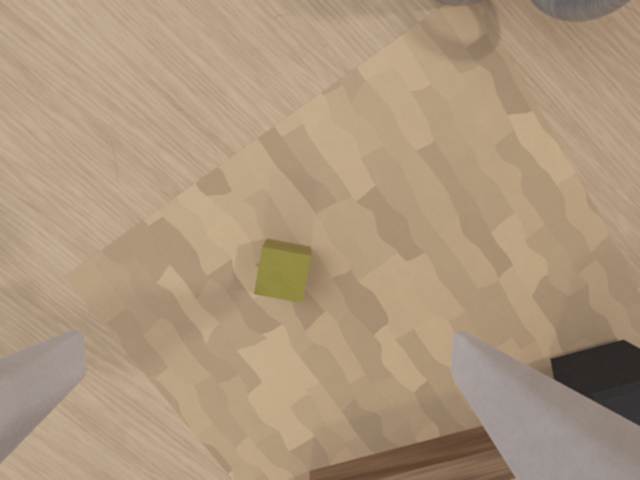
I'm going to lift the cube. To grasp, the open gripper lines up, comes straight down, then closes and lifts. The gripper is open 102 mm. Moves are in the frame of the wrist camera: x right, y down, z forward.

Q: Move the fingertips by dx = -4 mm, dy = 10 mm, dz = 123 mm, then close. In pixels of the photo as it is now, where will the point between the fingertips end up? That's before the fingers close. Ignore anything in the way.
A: [288, 313]

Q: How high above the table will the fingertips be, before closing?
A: 9 mm

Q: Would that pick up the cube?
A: No
